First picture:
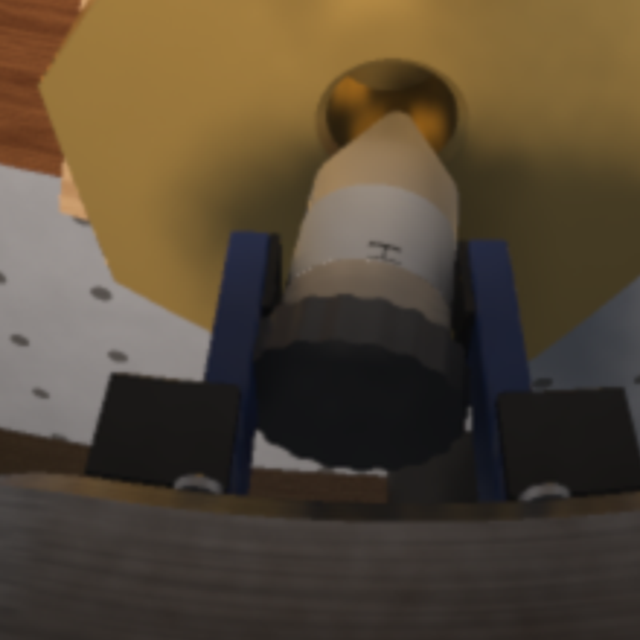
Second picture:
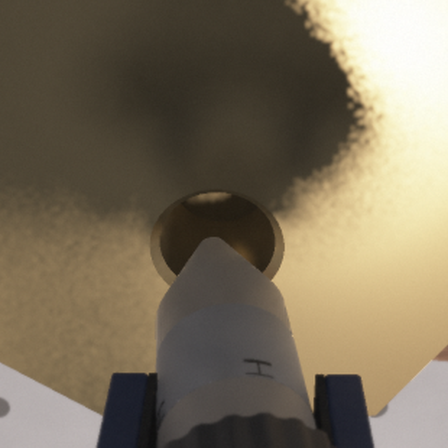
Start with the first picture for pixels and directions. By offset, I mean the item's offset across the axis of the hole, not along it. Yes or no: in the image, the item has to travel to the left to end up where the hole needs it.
Yes
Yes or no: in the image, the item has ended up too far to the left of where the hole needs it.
No
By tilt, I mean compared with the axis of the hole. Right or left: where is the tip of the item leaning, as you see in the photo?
right
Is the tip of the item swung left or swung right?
It's swung right.
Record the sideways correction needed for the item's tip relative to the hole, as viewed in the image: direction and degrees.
Left, 7°
